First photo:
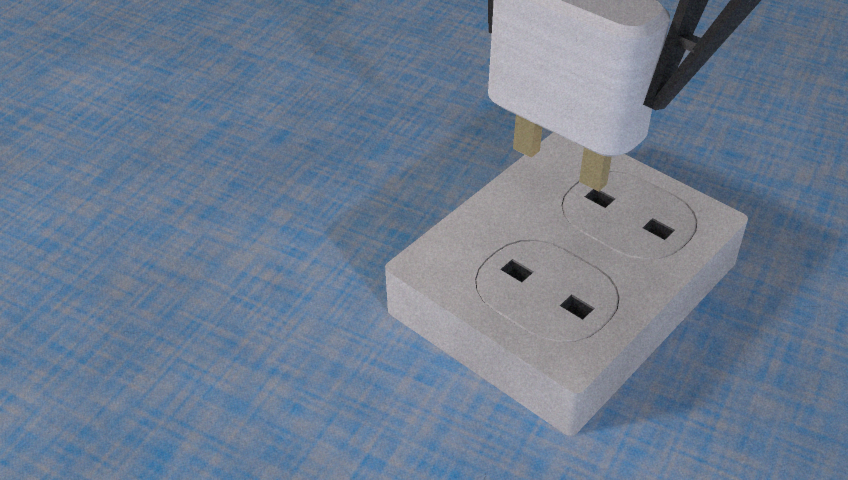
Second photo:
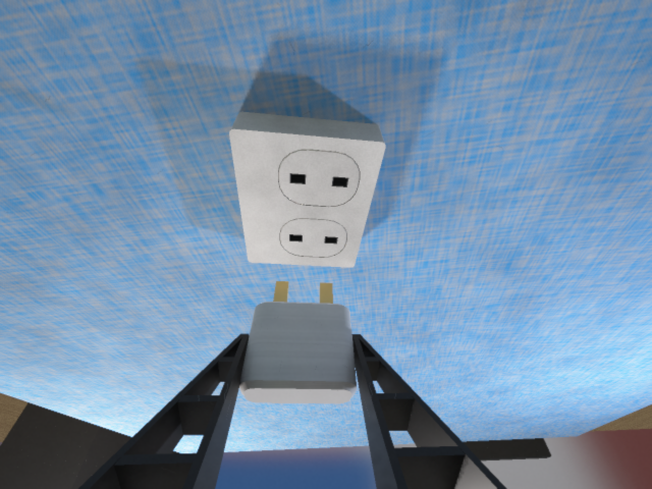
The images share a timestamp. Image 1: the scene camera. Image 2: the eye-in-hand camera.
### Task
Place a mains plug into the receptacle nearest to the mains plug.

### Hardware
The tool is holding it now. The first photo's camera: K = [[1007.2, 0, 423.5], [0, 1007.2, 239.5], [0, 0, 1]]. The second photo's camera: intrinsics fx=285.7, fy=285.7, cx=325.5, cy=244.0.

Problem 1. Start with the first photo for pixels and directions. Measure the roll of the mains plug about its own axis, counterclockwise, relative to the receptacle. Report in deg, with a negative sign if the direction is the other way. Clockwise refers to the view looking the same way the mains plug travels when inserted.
+1.3
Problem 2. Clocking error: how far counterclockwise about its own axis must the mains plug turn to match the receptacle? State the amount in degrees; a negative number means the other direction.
-1.3
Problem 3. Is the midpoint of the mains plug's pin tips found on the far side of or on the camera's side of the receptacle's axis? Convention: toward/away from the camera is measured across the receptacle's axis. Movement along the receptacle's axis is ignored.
far side
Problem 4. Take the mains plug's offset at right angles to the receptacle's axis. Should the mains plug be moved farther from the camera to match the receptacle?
No
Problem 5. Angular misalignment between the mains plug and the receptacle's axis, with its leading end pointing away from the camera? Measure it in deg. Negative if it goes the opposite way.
-2.4
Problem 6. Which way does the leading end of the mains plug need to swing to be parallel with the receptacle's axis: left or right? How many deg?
right, 1.1°
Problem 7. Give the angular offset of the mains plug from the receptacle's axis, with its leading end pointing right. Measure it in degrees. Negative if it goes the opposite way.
-1.1
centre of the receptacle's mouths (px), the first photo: (546, 288)
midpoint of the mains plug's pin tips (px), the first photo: (558, 167)
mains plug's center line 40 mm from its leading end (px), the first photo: (575, 39)
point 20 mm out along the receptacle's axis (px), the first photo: (551, 240)
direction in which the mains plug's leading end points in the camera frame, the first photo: [-0.01, 0.74, 0.67]
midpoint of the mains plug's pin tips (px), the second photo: (304, 283)
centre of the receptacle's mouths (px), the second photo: (313, 239)
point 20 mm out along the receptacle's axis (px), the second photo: (313, 263)
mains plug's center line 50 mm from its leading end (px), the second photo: (298, 386)
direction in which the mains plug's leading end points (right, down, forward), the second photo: [-0.01, -0.69, 0.73]
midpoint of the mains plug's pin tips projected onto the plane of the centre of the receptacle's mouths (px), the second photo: (306, 230)
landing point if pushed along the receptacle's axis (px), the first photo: (548, 268)
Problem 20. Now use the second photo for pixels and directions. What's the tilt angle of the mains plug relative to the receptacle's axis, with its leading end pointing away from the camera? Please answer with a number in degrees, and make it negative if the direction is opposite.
+2.6
